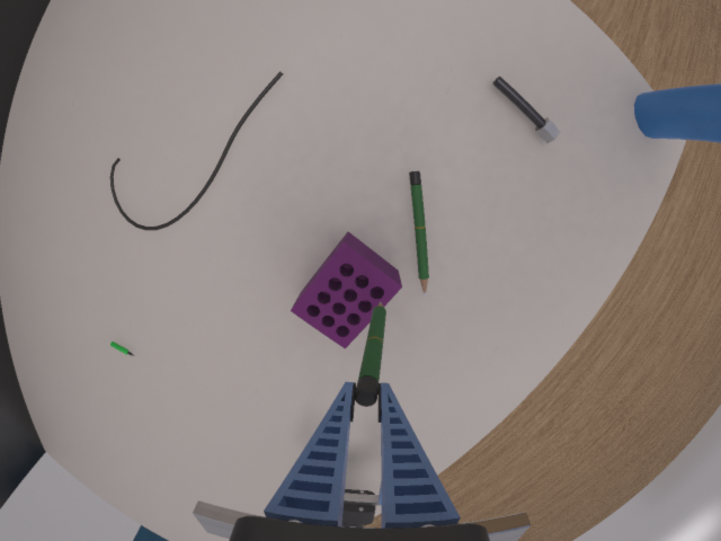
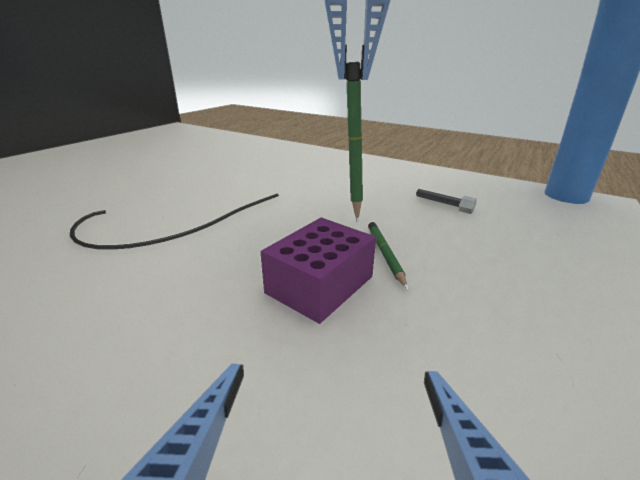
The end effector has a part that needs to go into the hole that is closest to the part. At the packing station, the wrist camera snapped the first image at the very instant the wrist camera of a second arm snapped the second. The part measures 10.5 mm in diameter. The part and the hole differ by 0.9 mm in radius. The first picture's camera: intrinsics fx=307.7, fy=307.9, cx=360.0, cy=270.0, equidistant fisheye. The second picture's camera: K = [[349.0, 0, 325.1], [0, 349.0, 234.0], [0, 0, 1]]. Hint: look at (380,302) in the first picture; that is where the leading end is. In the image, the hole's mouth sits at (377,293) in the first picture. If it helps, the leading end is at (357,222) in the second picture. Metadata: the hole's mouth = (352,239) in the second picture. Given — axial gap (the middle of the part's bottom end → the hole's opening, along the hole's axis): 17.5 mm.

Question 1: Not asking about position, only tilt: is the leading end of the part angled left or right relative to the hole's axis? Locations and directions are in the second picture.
right
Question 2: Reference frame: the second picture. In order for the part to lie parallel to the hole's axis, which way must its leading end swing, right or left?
left
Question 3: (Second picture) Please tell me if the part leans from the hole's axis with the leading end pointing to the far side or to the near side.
near side
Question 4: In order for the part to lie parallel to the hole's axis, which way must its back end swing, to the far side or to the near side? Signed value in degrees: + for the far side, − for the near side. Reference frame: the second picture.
-3
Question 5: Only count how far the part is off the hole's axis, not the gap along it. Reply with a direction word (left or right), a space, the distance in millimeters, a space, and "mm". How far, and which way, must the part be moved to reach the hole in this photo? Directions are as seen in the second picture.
left 3 mm
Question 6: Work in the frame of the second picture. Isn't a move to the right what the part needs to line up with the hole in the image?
No
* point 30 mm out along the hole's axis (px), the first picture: (377,308)
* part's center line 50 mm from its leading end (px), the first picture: (376,329)
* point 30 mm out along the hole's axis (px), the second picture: (354,209)
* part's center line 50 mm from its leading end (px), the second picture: (355,165)
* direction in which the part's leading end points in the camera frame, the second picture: [0.06, 0.90, 0.42]
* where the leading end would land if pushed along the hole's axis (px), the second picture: (356,240)
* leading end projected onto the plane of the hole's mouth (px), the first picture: (380,294)
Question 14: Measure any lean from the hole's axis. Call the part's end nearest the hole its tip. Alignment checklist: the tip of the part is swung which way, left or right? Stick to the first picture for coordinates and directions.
right
